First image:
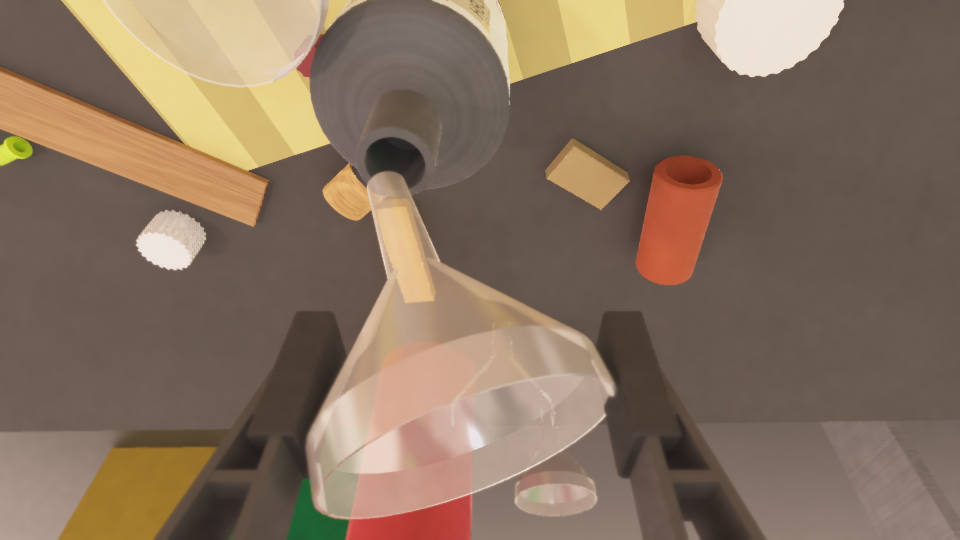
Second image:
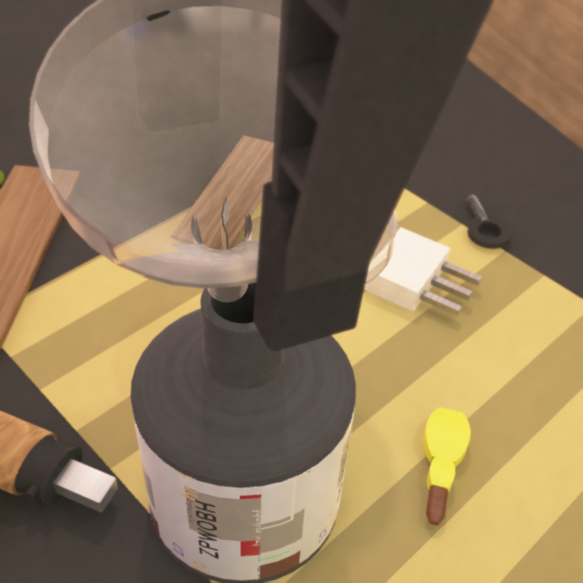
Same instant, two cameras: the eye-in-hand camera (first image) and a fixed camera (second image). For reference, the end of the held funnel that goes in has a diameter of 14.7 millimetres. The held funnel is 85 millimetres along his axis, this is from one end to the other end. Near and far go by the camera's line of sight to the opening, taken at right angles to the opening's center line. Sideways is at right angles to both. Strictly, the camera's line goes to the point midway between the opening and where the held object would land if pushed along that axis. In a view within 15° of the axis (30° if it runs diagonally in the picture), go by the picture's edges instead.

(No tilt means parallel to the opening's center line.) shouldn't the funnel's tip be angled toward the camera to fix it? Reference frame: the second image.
yes
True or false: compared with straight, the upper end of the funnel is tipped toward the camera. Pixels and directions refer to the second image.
True
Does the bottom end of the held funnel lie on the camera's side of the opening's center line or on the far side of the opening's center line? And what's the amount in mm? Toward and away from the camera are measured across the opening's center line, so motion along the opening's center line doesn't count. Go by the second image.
far side, 0.8 mm
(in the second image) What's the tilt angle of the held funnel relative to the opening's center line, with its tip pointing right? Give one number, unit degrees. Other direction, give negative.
+1
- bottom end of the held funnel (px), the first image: (386, 186)
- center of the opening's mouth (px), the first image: (395, 164)
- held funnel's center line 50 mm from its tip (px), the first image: (430, 319)
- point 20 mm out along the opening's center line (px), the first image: (384, 203)
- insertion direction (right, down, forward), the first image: [0.01, -0.70, 0.72]
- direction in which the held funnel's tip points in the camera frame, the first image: [-0.34, -0.76, 0.56]
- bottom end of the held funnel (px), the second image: (227, 282)
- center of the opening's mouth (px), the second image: (243, 299)
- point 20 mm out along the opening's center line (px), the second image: (243, 247)
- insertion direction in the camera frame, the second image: [-0.04, 0.70, 0.71]
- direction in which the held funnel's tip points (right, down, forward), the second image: [-0.04, 0.38, 0.93]
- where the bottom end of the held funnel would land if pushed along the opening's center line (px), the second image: (227, 297)
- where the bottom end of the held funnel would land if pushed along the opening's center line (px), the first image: (389, 175)
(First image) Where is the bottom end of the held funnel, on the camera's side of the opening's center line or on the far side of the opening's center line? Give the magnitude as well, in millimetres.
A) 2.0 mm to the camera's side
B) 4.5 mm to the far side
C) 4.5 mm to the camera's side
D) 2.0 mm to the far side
B
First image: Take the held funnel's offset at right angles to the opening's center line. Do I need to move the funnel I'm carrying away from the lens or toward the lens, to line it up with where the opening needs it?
I need to move it toward the lens.
